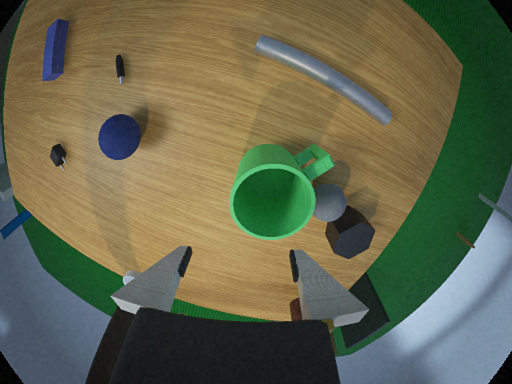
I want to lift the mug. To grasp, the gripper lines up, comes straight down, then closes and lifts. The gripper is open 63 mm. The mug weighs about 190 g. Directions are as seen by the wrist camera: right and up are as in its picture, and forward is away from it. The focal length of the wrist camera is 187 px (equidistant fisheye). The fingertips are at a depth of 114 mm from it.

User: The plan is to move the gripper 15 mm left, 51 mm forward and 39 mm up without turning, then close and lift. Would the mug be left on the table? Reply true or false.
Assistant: false

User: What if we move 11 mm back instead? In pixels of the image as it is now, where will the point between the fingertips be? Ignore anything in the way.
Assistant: [238, 258]

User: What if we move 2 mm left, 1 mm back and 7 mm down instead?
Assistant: [236, 263]

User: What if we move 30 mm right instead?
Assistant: [287, 251]

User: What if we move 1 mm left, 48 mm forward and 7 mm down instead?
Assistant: [243, 242]

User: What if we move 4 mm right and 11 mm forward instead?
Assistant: [246, 247]

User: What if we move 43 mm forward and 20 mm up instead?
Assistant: [243, 213]

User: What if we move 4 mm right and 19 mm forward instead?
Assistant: [246, 244]

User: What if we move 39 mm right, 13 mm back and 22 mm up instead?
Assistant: [308, 221]
